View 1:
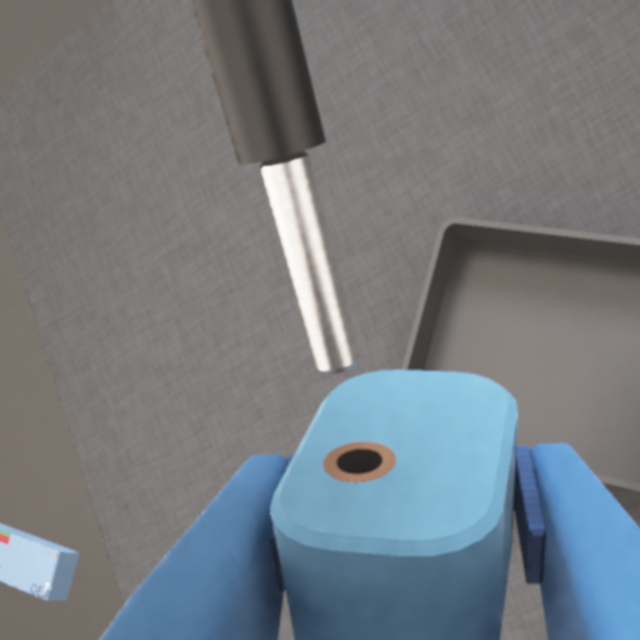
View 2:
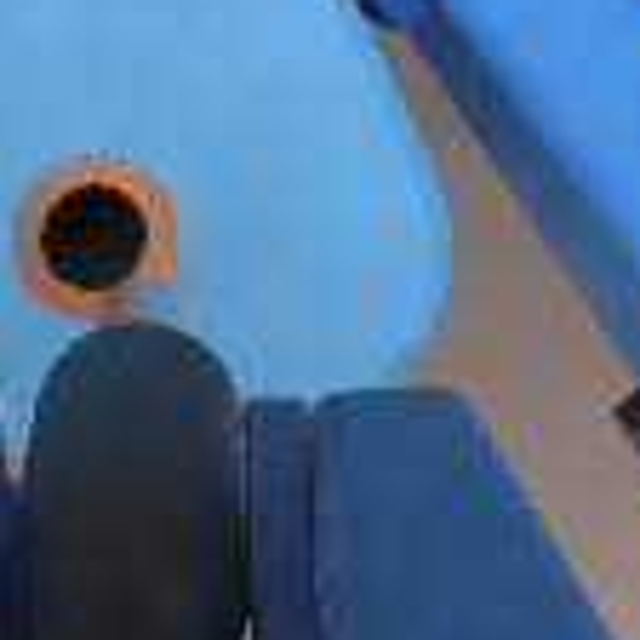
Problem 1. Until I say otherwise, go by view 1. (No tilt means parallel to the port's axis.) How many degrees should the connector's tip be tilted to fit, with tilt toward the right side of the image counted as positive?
-8°
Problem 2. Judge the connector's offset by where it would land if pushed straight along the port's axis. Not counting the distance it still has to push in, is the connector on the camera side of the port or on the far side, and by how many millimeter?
On the camera side, 1 mm.
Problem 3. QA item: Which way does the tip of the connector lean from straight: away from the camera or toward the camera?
The tip leans 7° toward the camera.
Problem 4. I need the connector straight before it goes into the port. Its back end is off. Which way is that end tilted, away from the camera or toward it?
Away from the camera.
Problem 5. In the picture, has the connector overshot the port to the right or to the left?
It has overshot to the left.
